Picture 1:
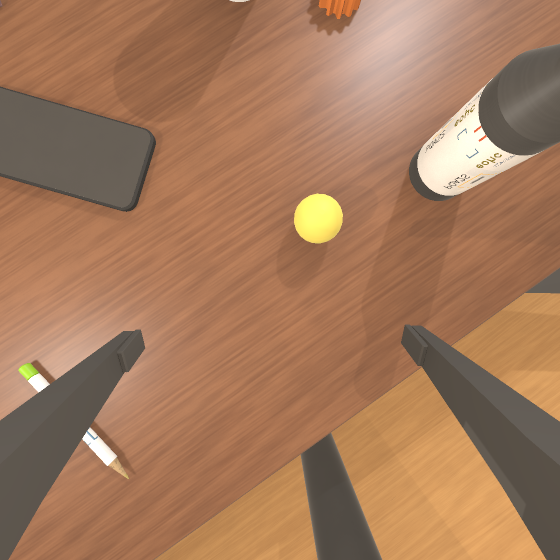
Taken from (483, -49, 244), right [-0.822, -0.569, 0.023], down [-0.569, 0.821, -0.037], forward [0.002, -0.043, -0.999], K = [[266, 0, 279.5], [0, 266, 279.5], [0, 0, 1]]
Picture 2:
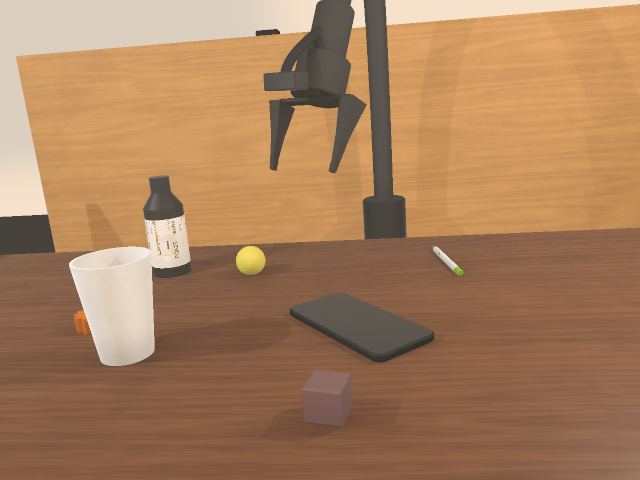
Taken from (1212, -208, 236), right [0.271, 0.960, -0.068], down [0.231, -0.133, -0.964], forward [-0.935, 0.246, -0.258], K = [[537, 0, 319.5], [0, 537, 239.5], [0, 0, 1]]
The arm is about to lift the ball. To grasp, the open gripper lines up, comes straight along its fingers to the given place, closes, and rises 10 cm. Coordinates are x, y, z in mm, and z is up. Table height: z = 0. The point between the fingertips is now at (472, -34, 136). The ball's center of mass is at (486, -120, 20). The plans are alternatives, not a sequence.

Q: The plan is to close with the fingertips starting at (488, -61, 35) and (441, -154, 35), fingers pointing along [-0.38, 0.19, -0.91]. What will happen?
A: The fingers miss it, and close on air.

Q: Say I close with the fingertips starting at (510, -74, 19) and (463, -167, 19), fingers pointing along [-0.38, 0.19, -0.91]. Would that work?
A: Yes

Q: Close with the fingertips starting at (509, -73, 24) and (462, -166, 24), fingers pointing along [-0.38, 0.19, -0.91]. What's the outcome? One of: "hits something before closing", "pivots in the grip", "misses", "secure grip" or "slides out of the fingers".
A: secure grip

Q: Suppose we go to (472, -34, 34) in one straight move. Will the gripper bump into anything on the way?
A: No.
